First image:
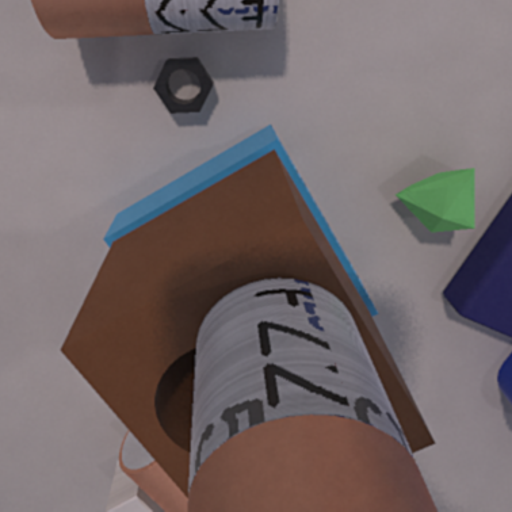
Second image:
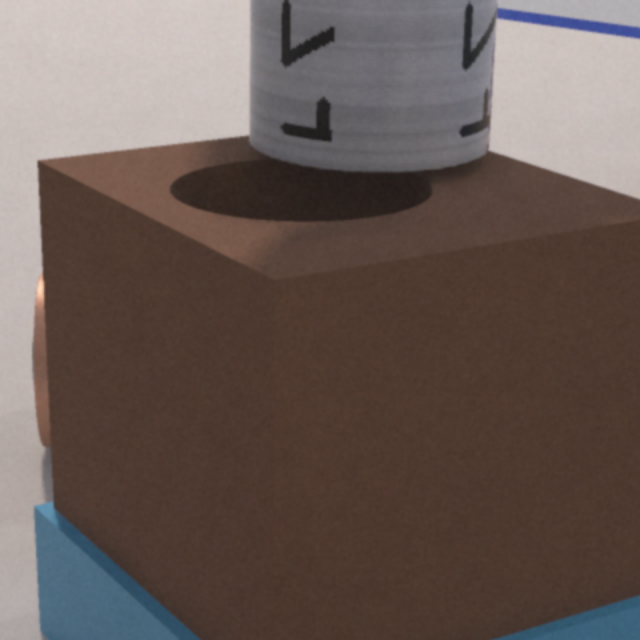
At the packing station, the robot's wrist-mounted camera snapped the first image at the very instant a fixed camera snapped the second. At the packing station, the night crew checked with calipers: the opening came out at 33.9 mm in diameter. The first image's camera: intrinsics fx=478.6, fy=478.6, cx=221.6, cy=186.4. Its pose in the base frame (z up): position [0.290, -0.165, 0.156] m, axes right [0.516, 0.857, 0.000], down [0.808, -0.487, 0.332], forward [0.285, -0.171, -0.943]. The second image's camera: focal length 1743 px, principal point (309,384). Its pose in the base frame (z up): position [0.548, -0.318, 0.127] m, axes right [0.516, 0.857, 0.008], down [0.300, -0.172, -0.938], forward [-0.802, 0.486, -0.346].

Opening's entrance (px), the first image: (231,404)
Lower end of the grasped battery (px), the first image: (276,347)
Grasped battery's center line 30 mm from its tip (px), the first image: (301,483)
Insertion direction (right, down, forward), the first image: [0.00, -0.33, 0.94]
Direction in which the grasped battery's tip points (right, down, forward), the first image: [-0.01, -0.35, 0.94]
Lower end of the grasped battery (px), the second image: (368,144)
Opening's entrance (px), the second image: (301,187)
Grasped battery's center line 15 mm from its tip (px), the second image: (372,34)
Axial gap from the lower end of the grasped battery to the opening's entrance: 2.1 mm
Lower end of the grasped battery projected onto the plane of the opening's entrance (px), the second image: (368,158)
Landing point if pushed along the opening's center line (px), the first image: (275,341)

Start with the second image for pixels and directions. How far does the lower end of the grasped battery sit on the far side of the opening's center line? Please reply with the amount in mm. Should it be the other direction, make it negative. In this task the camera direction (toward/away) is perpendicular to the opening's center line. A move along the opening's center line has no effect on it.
17.0

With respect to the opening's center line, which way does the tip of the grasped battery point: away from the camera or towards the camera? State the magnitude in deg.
Away, 1°

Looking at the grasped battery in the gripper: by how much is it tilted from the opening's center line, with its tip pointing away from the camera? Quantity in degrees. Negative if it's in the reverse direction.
1

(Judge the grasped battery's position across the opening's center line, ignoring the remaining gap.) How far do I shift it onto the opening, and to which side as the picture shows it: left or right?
8.9 mm to the left

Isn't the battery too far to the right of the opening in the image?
Yes
